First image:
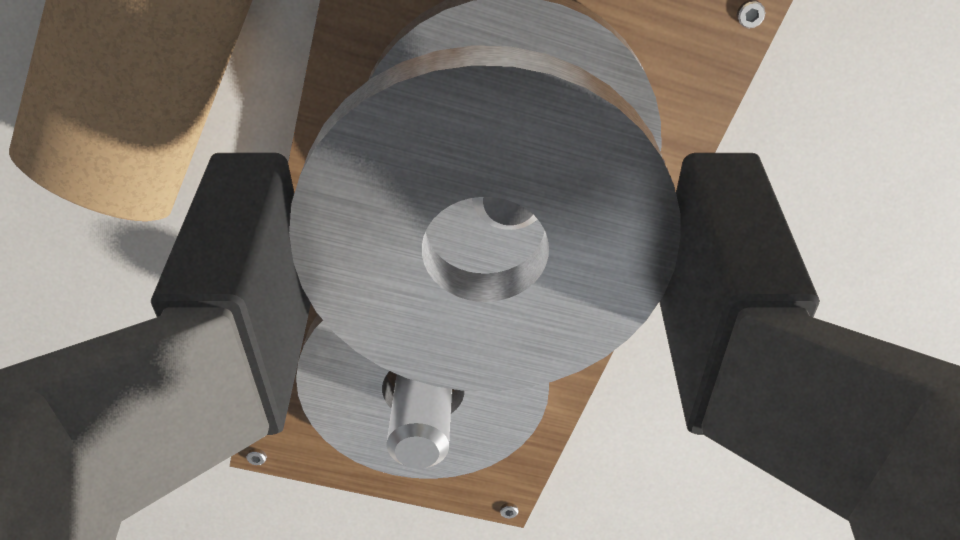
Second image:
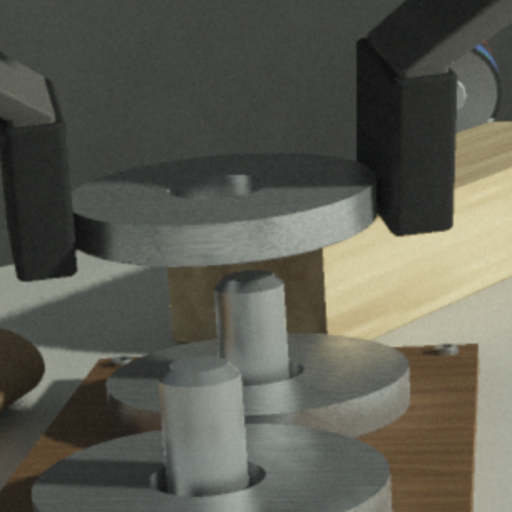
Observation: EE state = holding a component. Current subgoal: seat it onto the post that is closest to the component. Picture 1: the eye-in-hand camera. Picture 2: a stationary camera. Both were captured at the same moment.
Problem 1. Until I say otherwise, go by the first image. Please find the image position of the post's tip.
(510, 201)

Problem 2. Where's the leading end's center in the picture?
(485, 224)

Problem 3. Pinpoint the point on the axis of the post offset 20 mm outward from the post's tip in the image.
(514, 276)

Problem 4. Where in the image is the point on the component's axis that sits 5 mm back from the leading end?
(485, 245)

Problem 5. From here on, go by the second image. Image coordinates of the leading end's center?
(220, 225)

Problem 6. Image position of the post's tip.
(247, 275)

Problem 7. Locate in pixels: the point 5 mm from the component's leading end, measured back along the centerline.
(218, 196)

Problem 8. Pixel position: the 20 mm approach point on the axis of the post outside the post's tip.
(239, 156)

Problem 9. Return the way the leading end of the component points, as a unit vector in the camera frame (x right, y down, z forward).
[0.13, 0.93, 0.34]

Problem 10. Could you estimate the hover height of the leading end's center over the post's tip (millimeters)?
9

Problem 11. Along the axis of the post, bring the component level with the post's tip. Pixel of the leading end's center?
(224, 277)

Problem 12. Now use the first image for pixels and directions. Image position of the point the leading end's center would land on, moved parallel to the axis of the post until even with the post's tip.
(485, 194)

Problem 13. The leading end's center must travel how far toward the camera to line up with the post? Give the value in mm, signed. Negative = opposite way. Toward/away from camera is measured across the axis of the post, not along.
-1

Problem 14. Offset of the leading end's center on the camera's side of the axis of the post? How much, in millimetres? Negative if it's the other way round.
1

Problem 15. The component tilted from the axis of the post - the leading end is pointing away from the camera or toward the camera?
toward

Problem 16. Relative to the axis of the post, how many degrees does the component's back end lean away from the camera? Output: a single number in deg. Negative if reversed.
3.0

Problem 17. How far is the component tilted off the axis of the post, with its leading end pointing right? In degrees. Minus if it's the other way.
-0.2
